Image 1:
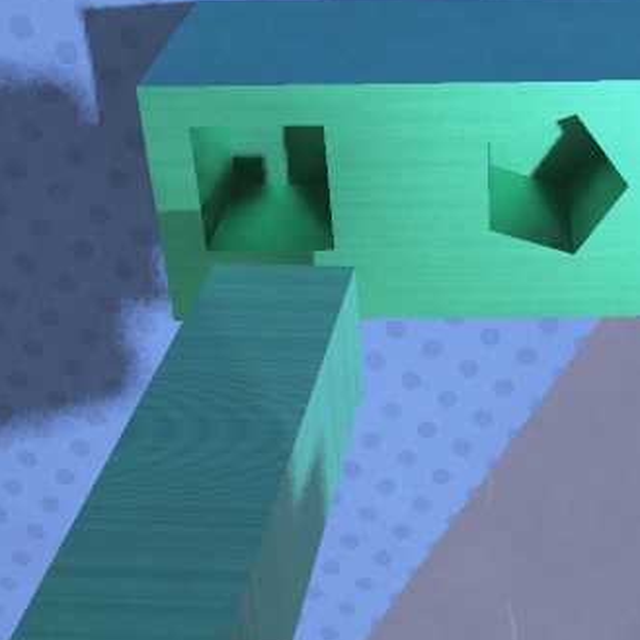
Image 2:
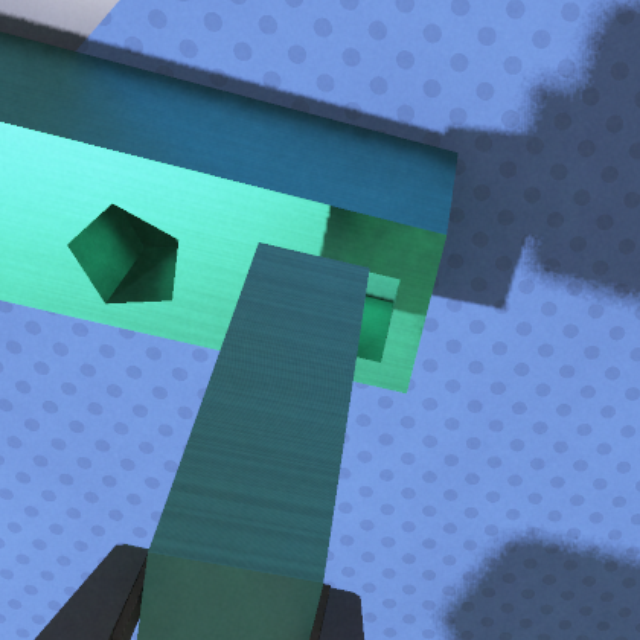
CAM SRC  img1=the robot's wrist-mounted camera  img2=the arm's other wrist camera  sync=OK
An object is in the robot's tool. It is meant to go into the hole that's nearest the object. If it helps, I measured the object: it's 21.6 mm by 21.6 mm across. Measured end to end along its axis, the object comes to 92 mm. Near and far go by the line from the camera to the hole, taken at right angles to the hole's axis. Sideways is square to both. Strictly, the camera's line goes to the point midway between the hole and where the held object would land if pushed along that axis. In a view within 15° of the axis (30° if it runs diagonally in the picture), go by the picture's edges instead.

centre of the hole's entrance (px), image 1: (263, 190)
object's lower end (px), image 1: (290, 328)
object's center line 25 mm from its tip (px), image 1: (258, 408)
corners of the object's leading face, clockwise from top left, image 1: (214, 263), (355, 266), (363, 390), (230, 386)
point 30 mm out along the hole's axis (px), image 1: (234, 265)
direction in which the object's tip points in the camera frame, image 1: [0.05, -0.55, 0.83]
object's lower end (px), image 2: (305, 303)
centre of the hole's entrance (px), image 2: (342, 310)
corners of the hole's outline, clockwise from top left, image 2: (302, 255), (400, 279), (381, 362), (287, 340)
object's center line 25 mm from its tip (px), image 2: (289, 367)
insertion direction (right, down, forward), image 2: [0.00, -0.55, 0.83]
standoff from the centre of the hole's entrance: 0.0250 m
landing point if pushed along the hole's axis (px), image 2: (324, 252)
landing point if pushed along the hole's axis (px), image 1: (309, 261)

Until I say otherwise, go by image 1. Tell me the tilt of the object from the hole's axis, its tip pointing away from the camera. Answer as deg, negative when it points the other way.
-1

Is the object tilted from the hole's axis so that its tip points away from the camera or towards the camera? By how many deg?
1 deg towards

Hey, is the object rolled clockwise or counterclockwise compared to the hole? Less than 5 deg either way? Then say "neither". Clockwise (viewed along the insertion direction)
neither

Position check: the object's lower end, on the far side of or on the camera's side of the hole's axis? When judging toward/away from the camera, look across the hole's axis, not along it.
far side

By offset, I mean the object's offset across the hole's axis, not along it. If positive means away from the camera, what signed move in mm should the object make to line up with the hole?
-9.5 mm

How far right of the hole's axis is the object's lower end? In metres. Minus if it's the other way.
0.0110

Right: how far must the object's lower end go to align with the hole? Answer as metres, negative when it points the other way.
-0.0110

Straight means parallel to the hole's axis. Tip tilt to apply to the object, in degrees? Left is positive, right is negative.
+3°

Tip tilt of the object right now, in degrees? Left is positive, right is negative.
-3°
